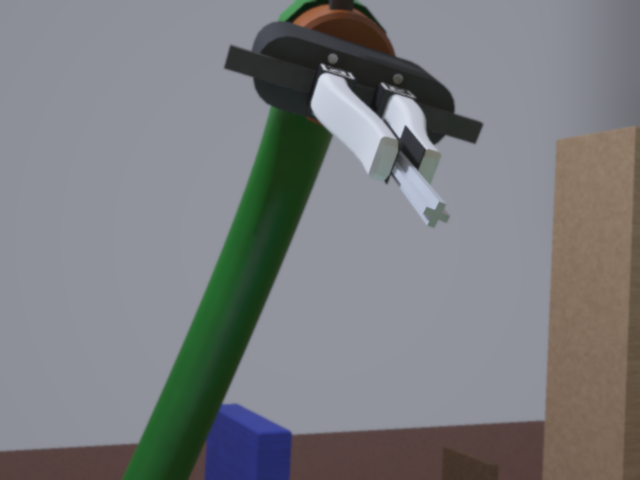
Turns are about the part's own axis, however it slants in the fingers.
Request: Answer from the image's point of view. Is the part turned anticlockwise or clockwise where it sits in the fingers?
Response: Clockwise

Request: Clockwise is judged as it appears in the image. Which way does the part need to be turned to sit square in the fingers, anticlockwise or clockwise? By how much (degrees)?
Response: Anticlockwise, 5.9 deg
